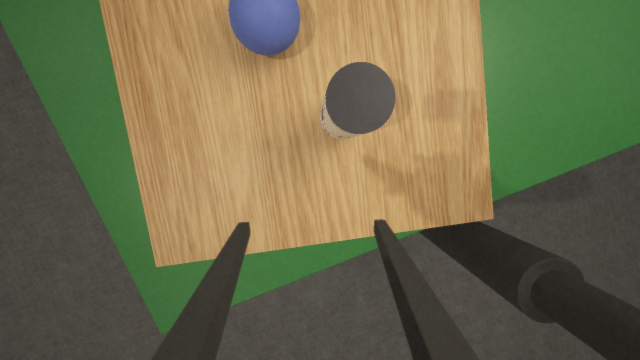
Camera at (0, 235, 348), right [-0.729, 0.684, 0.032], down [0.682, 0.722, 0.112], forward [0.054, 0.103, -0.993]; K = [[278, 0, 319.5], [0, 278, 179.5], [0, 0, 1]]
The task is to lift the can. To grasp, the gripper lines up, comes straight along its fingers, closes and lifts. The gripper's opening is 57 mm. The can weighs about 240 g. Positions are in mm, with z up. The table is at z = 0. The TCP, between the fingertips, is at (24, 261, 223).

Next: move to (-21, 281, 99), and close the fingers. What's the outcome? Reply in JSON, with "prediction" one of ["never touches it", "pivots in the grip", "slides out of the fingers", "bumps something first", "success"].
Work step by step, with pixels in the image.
Open fingertips: (331, 170) and (394, 169)
Their height above the table: 99 mm
Way in: clear.
Between the pads: nothing. They close 29 mm to the side of it.
Answer: {"prediction": "never touches it"}
